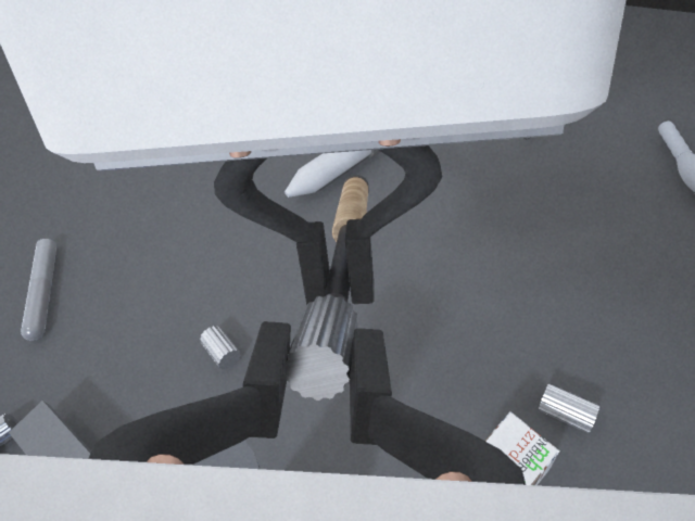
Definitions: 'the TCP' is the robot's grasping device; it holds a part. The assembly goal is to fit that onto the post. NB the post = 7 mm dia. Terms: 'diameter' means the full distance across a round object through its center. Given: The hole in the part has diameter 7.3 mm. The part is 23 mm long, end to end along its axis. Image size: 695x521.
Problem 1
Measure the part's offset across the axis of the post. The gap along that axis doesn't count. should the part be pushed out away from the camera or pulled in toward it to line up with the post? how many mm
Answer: pushed out away from the camera, 1.9 mm

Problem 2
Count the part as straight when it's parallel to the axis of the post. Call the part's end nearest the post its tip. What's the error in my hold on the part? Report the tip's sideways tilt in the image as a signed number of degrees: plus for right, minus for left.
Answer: 3°

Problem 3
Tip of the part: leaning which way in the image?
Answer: Right

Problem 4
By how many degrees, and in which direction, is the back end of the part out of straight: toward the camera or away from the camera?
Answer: 3°, toward the camera

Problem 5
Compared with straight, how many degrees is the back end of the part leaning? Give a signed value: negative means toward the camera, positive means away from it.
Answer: -3°
